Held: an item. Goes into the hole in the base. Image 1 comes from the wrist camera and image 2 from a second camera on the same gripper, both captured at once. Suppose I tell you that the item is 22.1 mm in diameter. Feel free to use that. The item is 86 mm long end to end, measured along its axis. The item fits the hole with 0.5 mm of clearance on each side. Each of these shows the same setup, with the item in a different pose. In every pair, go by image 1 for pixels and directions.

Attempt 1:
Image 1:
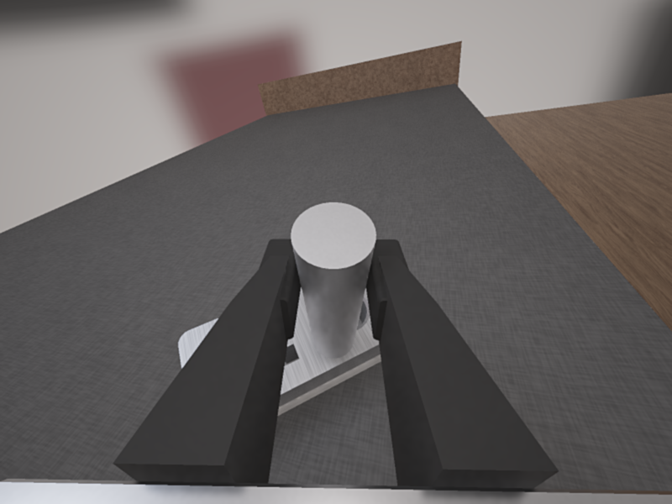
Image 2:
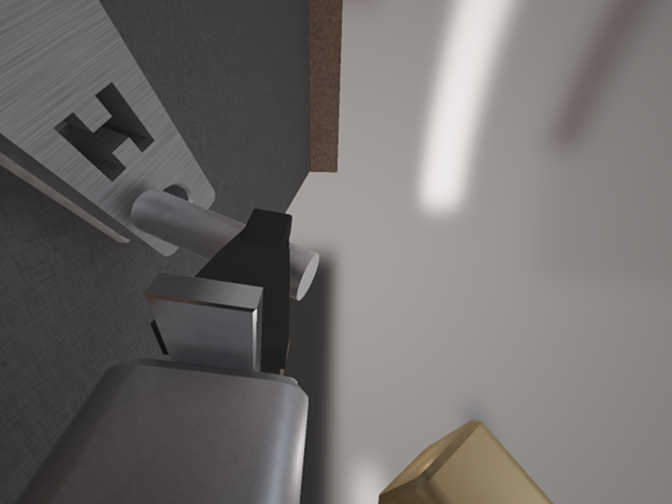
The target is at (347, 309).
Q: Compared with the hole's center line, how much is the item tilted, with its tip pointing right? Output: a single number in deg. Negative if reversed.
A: 0
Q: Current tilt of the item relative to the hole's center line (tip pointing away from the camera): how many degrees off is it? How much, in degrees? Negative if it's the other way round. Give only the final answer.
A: 0
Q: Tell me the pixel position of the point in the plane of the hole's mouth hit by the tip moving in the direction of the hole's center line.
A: (333, 339)

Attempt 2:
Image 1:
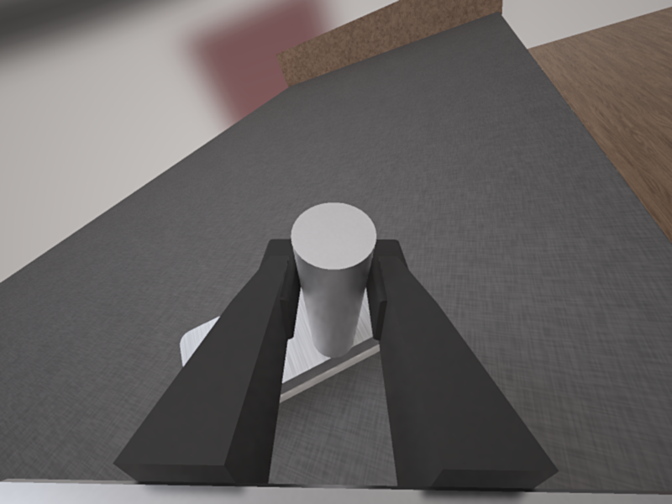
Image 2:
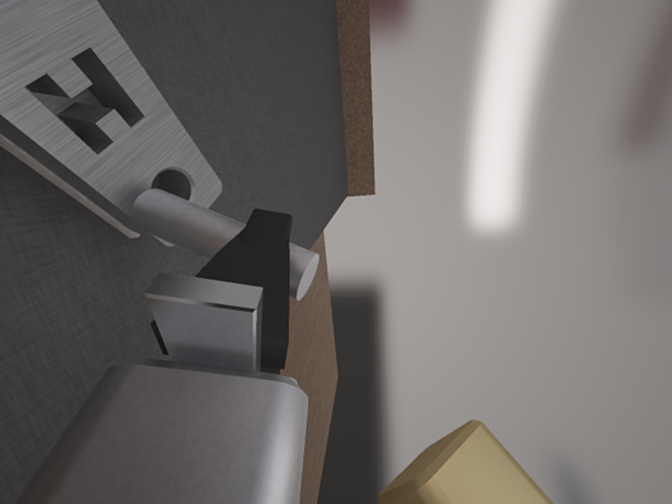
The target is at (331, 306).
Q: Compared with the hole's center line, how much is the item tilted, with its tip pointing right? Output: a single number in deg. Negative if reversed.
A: -10
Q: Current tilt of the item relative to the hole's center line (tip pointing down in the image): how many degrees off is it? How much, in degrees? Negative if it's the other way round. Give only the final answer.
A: +6
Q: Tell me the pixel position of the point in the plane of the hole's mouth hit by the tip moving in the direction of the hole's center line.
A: (335, 338)
